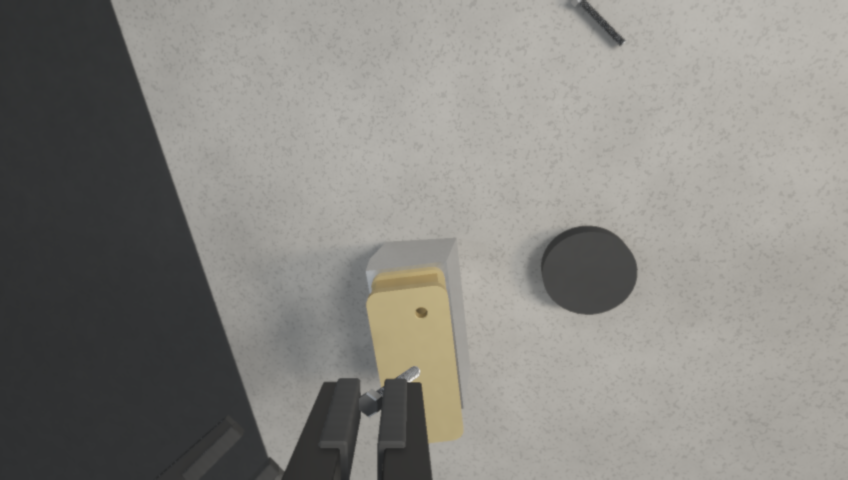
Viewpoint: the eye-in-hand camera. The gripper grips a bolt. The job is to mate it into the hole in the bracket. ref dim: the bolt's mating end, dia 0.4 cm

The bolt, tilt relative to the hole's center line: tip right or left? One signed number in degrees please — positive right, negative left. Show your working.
Tip at (415, 371)
30 mm back along its center line: (369, 403)
If it were straight, that would be at (415, 435)
The difference has a component of 45.3 px left
At about 3.55 px/mm, that's 45.3 / 3.55 = 12.8 mm
Its tail end leans asin(12.8 / 30) = 25° that way, so its tip points right
So: 25
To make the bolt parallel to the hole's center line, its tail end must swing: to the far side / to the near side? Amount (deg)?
Far side, 17 degrees
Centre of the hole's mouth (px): (421, 313)
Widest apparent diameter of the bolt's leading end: 11 px
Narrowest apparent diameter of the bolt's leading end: 9 px
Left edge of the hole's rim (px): (415, 313)
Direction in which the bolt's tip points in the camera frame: [0.41, -0.01, 0.91]
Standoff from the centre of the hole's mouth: 43.7 mm
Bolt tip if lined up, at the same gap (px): (422, 370)
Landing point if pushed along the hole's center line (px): (415, 313)
